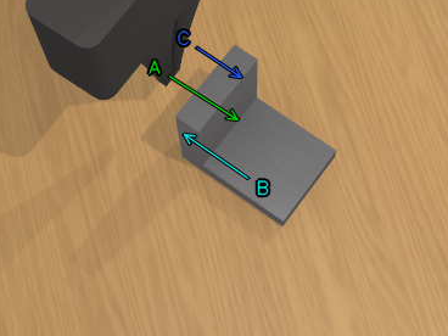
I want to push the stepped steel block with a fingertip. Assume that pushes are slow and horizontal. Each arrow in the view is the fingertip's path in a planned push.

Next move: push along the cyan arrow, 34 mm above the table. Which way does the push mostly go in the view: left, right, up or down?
left

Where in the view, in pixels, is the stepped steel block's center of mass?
(238, 129)

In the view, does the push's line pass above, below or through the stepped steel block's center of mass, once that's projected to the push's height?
Below it

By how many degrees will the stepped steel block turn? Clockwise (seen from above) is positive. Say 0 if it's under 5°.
27
